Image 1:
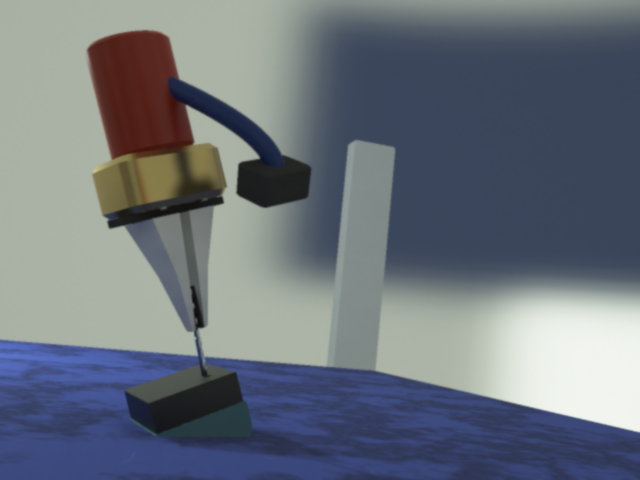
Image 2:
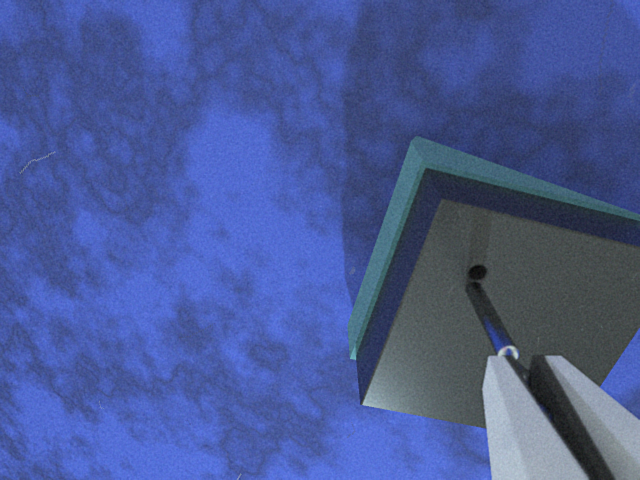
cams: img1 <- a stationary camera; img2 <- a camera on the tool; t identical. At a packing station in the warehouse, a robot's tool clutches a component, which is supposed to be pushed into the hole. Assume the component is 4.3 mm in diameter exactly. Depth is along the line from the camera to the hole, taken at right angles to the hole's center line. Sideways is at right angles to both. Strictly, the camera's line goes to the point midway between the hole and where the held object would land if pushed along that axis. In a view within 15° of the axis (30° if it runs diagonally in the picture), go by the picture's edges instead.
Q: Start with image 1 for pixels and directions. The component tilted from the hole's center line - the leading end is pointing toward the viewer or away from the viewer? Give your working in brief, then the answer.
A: If it were straight, the component would be seen about 78° from end-on
It's seen about 75° from end-on
Its back end leans 78 - 75 = 3° toward the viewer, so its leading end points away from the viewer
Answer: away

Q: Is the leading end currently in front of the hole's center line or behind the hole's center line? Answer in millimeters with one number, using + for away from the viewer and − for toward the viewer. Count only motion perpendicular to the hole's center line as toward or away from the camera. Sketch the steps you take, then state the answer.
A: Image 1: leading end at (204, 375), hole at (207, 376)
Image 2: leading end at (473, 288), hole at (478, 273)
Let g be the gap along the axis, d the offset away from image 1's camera, and s the offset to the right in image 1
s ≈ -1.6 mm
In image 1 it looks 1.1 mm out along the axis: 0.98 g + 0.21 d = 1.1
In image 2 it looks -2.7 mm across the axis (right is positive): -0.88 d - 0.47 s = -2.7
Solving: g = 0.3 mm, d = 3.9 mm
Answer: 3.9

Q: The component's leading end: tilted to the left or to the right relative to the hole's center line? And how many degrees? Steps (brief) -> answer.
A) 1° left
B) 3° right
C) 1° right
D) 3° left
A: Leading end at (204, 375)
30 mm back along its center line: (197, 335)
If it were straight, that would be at (194, 335)
The difference has a component of 2.3 px to the right
At about 1.43 px/mm, that's 2.3 / 1.43 = 1.6 mm
Its back end leans asin(1.6 / 30) = 3° that way, so its leading end points to the left
Answer: D
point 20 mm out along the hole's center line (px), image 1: (200, 349)
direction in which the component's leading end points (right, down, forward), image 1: [0.17, 0.98, 0.09]
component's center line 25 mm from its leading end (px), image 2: (503, 346)
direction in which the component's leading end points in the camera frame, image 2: [0.02, -0.40, 0.92]
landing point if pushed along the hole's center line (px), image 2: (473, 287)
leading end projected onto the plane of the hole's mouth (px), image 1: (204, 375)
